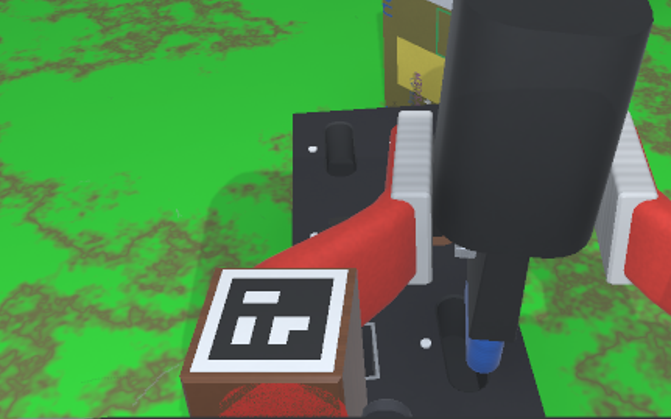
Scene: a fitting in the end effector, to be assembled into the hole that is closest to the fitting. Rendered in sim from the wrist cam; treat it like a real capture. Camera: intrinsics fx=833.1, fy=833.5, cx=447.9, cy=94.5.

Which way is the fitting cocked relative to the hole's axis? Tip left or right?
Left

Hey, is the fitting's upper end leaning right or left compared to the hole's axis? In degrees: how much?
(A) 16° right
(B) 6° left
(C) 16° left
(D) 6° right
D
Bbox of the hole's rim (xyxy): [437, 296, 487, 390]

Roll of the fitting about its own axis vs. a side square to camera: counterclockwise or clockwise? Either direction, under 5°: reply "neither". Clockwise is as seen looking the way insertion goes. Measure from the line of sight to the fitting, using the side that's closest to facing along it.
Counterclockwise
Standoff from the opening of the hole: 0.7 mm

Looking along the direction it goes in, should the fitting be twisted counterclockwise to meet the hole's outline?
Yes.

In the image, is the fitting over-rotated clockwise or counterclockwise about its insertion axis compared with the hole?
clockwise
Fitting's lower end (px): [480, 327]
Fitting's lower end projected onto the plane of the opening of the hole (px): [480, 329]
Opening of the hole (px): [461, 340]

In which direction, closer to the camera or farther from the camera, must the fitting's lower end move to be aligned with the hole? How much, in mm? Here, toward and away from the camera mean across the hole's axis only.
Closer, 2.9 mm

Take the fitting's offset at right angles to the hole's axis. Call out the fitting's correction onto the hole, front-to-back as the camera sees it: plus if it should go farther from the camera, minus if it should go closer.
-2.9 mm

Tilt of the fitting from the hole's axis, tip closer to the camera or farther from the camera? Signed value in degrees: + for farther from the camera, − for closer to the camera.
1

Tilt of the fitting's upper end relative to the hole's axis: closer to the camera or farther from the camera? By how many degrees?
Closer, 1°
